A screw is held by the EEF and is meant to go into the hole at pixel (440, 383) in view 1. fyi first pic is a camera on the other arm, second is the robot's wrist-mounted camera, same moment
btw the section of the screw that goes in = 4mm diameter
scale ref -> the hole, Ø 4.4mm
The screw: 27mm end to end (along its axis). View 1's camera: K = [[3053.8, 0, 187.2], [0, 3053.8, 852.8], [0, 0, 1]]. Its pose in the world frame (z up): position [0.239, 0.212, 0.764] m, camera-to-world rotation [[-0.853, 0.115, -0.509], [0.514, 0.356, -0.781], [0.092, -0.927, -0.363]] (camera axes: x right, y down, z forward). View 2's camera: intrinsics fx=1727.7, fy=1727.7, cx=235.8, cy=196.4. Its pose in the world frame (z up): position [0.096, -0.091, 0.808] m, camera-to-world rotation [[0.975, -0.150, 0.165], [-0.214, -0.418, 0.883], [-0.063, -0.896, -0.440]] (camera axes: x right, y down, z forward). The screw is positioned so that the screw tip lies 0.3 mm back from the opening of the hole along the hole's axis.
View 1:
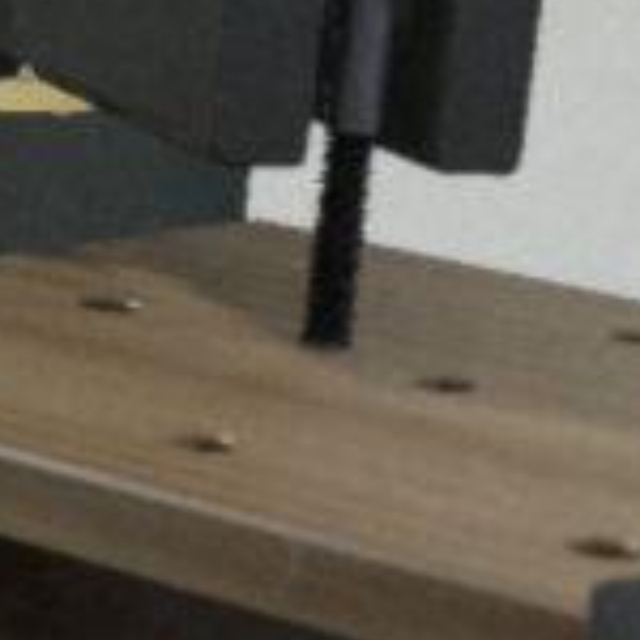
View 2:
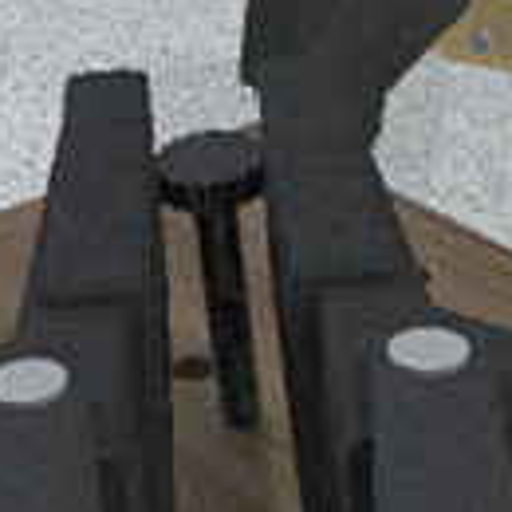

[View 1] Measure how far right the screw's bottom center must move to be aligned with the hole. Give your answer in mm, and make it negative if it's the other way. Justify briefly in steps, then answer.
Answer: Bottom at (326, 344), hole at (440, 383)
Gap along the axis ≈ 0.3 mm
Pushed straight in, it lands at (325, 348)
Its miss has a component of 117.6 px left
Scale that way ≈ 14.7 px/mm
Offset = 117.6 / 14.7 = 8.0 mm
=> 8.0

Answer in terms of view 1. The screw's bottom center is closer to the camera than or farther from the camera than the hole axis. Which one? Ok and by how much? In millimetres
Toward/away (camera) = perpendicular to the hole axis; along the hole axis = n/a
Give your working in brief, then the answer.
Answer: View 1: bottom at (326, 344), hole at (440, 383)
View 2: bottom at (241, 417), hole at (194, 366)
Let g be the gap along the axis, d the offset away from view 1's camera, and s the offset to the right in view 1
s ≈ -8.0 mm
In view 1 it looks 1.8 mm out along the axis: 0.98 g + 0.21 d = 1.8
In view 2 it looks -5.0 mm out along the axis: 0.85 g - 0.47 d + 0.24 s = -5.0
Solving: g = 0.3 mm, d = 7.1 mm
=> farther, 7.1 mm

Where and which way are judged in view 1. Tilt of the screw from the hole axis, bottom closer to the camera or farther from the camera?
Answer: closer
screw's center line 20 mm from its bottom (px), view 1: (360, 47)
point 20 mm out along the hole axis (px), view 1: (477, 78)
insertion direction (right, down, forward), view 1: [-0.09, 0.93, 0.36]
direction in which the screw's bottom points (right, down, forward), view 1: [-0.10, 0.95, 0.29]
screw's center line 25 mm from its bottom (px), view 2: (211, 181)
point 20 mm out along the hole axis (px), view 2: (178, 180)
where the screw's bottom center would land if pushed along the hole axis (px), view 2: (241, 420)

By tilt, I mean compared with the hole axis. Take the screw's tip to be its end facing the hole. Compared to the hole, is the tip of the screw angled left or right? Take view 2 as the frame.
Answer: Right.

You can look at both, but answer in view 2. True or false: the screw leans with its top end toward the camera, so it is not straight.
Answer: True

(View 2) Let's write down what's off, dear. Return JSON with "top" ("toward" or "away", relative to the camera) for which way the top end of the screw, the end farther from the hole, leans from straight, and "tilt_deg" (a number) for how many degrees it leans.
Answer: {"top": "toward", "tilt_deg": 4}
